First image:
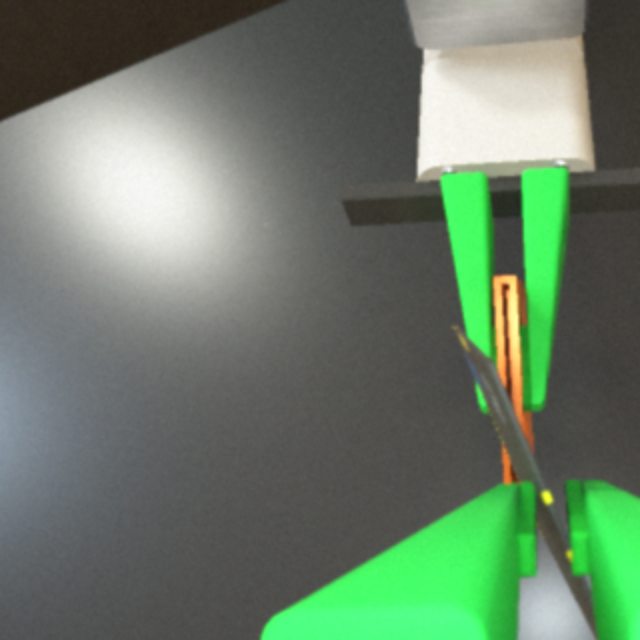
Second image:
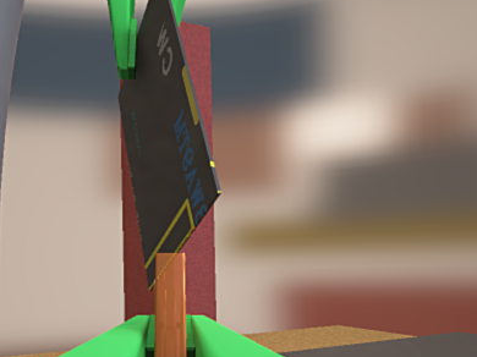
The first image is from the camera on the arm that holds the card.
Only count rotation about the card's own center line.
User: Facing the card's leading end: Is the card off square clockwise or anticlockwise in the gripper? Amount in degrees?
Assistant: Clockwise, 20 degrees
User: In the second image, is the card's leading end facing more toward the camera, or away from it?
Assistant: Toward
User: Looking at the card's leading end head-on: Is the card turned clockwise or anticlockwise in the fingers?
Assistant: Clockwise
